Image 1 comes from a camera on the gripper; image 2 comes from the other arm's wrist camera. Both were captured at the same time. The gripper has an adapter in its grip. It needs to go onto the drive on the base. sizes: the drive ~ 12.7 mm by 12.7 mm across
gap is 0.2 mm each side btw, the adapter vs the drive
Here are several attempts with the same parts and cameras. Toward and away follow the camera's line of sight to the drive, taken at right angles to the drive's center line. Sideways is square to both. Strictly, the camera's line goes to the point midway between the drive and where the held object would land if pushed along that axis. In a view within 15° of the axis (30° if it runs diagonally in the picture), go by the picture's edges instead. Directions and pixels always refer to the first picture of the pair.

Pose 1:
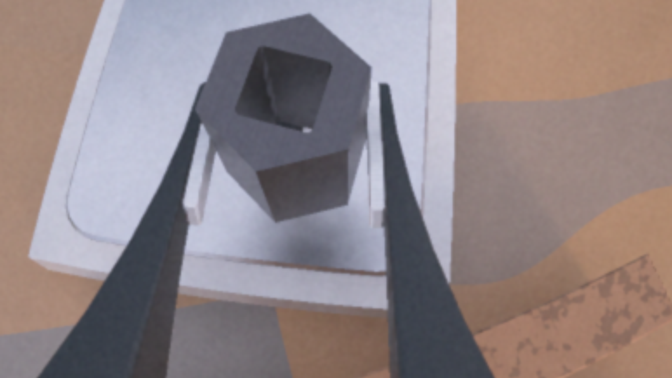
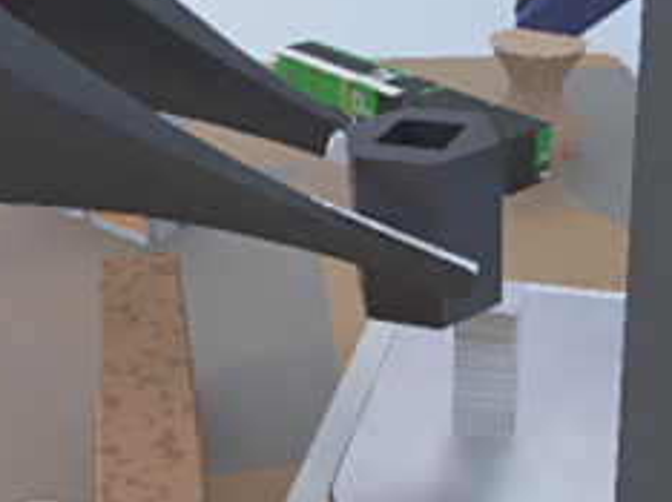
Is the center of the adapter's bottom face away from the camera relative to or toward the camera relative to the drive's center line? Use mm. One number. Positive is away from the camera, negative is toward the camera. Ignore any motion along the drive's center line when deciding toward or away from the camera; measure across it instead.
-12.4

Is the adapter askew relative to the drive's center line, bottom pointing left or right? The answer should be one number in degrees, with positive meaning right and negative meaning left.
1.1

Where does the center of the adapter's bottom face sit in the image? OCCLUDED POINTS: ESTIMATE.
(296, 156)

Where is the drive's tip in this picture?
(276, 110)

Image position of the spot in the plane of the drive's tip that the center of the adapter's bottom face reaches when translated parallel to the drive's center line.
(297, 160)

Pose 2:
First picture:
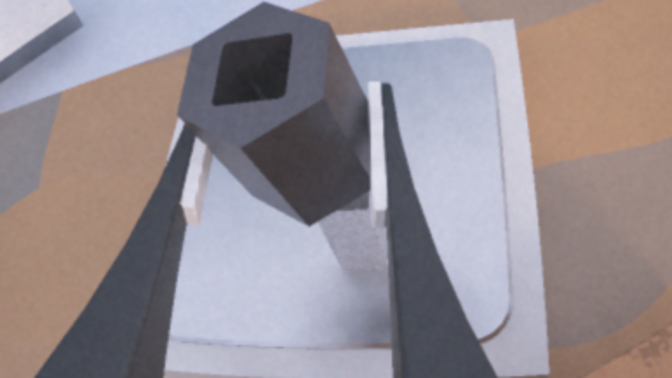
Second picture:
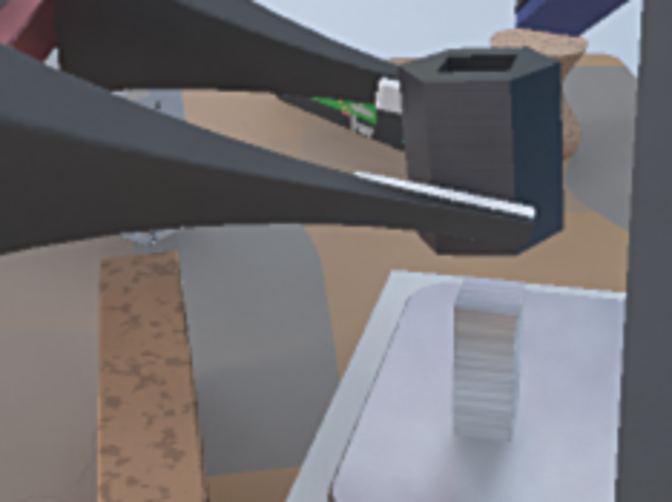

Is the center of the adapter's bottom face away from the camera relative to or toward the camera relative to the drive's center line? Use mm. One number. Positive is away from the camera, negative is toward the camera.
-0.3

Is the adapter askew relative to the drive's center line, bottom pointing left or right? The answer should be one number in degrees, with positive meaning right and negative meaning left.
6.3

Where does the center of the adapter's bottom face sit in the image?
(315, 159)

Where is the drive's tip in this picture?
(341, 185)

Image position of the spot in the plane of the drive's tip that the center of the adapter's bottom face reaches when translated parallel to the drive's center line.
(329, 191)

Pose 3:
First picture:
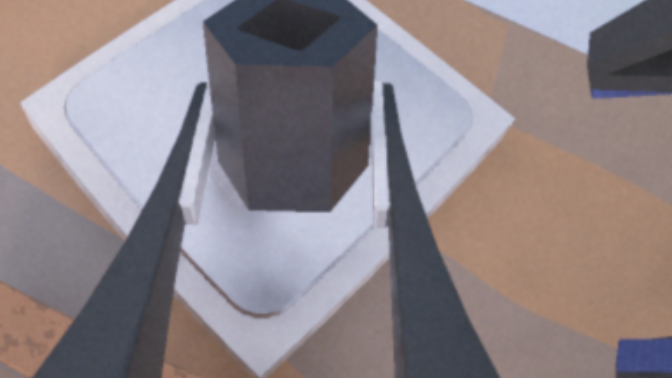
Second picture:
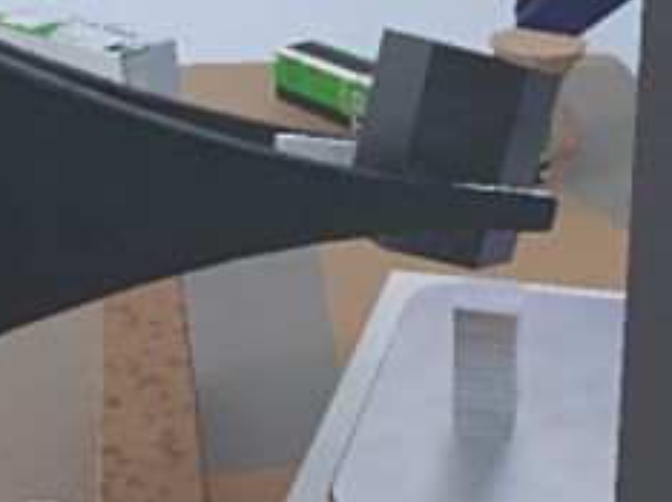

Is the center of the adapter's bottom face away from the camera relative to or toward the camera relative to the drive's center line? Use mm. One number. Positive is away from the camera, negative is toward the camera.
-22.6

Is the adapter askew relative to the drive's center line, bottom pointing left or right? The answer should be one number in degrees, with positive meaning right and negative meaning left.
5.6

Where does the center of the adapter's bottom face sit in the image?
(293, 165)

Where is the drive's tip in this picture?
(240, 121)

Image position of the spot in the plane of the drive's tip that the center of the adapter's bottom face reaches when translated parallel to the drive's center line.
(286, 211)

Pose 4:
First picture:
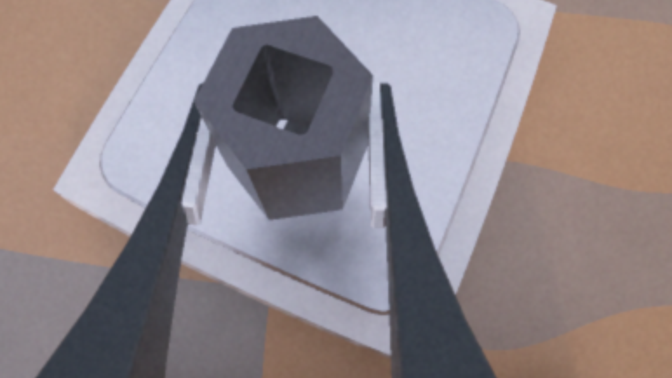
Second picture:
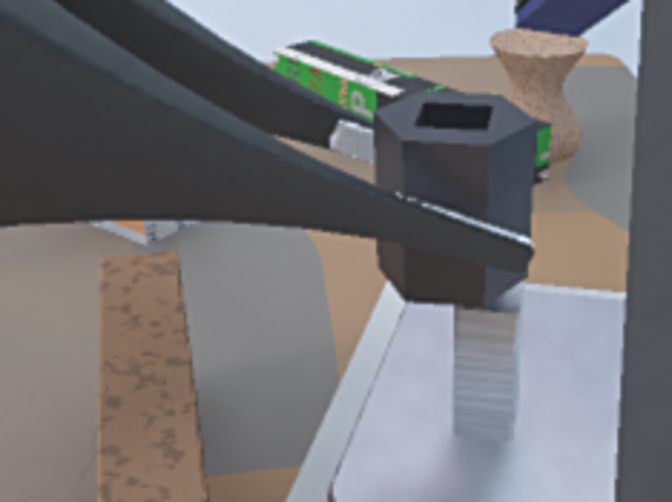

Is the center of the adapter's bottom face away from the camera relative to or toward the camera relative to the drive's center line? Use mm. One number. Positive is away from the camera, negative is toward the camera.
-6.4

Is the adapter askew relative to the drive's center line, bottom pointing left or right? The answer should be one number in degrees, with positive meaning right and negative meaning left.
0.3

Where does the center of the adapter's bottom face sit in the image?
(297, 156)

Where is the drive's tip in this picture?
(313, 131)

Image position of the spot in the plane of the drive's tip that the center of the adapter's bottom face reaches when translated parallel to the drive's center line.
(298, 162)

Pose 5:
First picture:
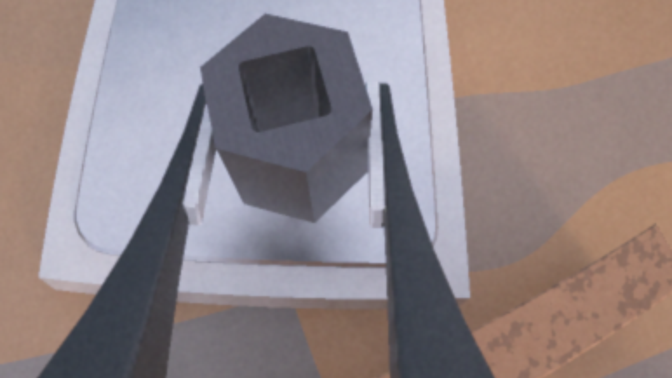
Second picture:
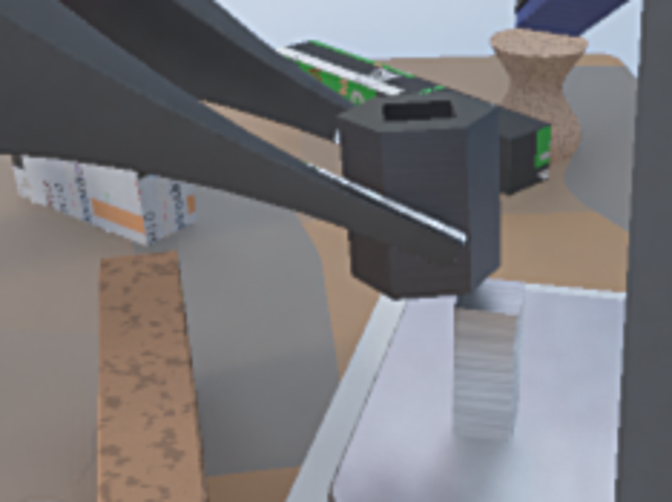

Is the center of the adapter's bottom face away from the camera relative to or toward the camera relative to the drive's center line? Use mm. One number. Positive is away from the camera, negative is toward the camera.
-12.9

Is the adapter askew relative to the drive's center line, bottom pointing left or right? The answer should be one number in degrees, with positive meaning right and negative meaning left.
4.8

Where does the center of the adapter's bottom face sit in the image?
(296, 156)

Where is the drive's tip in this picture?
(302, 108)

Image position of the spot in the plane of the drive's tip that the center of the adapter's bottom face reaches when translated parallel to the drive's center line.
(296, 162)
